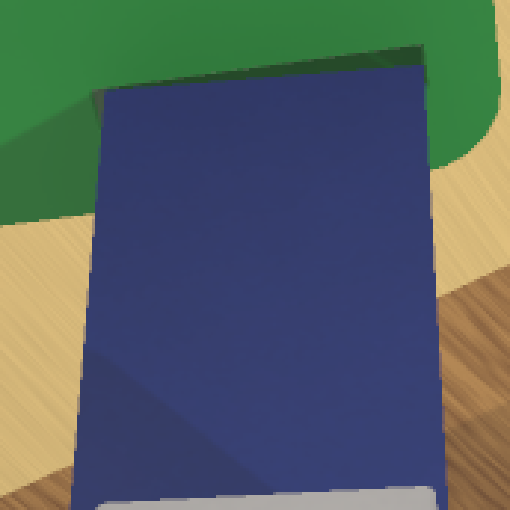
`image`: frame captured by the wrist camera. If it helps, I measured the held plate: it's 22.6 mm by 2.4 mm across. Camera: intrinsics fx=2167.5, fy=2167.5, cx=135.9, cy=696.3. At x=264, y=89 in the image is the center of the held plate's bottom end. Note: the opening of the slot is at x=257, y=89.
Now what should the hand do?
Twist the held plate 4° anticlockwise, as seen from its rear end. Then slide it straight in.
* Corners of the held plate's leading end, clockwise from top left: x=104, y=88, x=423, y=63, x=424, y=90, x=109, y=115
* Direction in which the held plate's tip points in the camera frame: [0.04, -0.80, 0.60]
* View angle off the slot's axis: 36°
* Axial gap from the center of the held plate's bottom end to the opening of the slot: 0.2 mm
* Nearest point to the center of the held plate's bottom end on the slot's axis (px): x=257, y=90
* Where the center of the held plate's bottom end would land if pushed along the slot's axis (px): x=264, y=87
